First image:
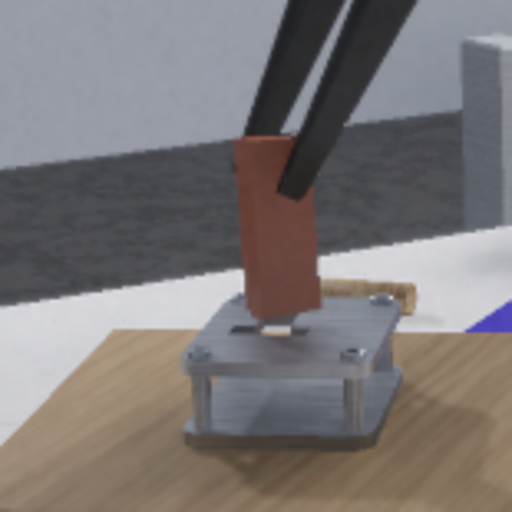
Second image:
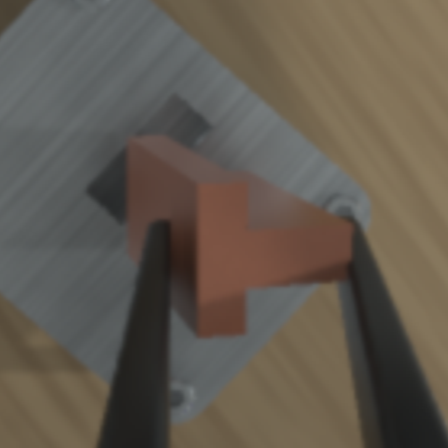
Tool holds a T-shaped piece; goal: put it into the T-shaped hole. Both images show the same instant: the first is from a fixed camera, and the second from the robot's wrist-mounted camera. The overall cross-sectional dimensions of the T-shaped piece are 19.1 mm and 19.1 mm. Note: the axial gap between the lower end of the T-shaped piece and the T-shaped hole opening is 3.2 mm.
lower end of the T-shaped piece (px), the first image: [274, 311]
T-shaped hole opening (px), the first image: [274, 324]
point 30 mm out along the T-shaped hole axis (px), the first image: [270, 218]
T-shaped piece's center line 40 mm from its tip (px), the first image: [264, 167]
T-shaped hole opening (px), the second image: [179, 186]
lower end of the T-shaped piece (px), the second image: [187, 194]
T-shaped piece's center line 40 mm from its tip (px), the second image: [257, 244]
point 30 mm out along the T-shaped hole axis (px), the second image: [199, 214]
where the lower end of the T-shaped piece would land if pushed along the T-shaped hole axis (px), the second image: [185, 191]
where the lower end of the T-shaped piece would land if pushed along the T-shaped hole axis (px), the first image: [275, 322]
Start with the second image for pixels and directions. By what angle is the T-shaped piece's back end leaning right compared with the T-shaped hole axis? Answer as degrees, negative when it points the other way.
+7
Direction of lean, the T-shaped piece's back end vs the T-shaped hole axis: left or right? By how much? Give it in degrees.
right, 7°
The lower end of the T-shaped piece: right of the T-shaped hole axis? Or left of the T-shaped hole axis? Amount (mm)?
right, 1.0 mm
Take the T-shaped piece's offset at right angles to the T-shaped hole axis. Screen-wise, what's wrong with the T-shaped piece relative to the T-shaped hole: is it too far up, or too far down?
It's too far down on the screen.
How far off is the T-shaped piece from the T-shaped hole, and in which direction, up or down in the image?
0.9 mm down
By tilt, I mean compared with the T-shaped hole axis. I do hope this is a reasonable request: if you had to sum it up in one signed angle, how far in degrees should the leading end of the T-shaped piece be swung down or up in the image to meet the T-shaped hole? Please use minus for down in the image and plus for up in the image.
-2°
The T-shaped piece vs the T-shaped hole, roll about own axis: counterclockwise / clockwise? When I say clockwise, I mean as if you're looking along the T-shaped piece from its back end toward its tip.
counterclockwise
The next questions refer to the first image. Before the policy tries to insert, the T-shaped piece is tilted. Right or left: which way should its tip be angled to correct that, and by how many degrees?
Left, 2 degrees
